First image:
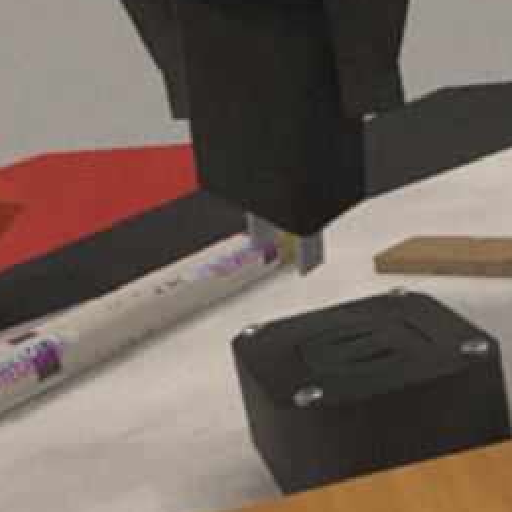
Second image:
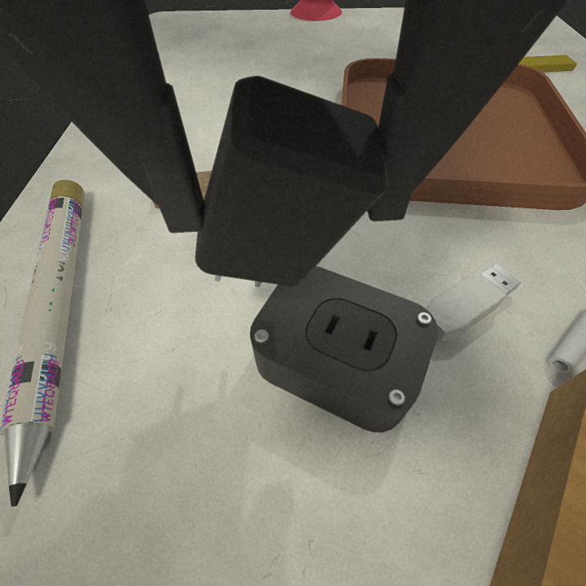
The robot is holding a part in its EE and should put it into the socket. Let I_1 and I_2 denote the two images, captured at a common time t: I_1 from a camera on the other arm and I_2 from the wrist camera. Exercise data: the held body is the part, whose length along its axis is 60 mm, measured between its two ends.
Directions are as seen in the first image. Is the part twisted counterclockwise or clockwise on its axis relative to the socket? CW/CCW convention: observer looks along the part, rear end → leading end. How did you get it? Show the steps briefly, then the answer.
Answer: Across its leading end, its midline runs from (276, 264) to (298, 249)
Matched to the socket, that would run from (272, 260) to (302, 254)
So it's rolled about 31° counterclockwise
Answer: counterclockwise
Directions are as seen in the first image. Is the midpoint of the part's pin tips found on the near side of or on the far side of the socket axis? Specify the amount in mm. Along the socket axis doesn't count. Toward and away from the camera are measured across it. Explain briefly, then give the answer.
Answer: The first image: leading end at (287, 257), socket at (361, 346)
The second image: leading end at (237, 275), socket at (351, 332)
Let g be the gap along the axis, d the offset away from the first image's camera, and s the offset to the right in the first image
s ≈ -10.2 mm
In the first image it looks 20.7 mm out along the axis: 0.95 g + 0.32 d + 0.01 s = 20.7
In the second image it looks -38.8 mm across the axis (right is positive): -0.93 d + 0.37 s = -38.8
Solving: g = 9.2 mm, d = 37.7 mm
Answer: far side, 37.7 mm
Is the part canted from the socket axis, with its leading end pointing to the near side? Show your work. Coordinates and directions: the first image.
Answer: If it were straight, the part would be seen about 76° from end-on
It's seen about 52° from end-on
Its rear end leans 76 - 52 = 24° to the near side, so its leading end points to the far side
Answer: no
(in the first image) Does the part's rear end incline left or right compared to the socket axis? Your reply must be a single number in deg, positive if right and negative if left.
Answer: 6
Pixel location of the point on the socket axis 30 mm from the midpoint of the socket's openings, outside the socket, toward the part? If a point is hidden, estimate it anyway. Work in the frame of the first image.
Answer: (329, 183)
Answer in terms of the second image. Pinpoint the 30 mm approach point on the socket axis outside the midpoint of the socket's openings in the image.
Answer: (365, 270)
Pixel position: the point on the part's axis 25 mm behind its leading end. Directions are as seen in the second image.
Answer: (260, 233)
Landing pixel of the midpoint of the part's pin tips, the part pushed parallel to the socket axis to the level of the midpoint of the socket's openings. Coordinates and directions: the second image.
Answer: (241, 293)
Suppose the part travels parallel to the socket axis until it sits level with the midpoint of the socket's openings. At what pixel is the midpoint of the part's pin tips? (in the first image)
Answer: (296, 300)
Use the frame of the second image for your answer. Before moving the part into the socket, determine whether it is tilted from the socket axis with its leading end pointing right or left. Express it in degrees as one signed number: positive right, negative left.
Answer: -22
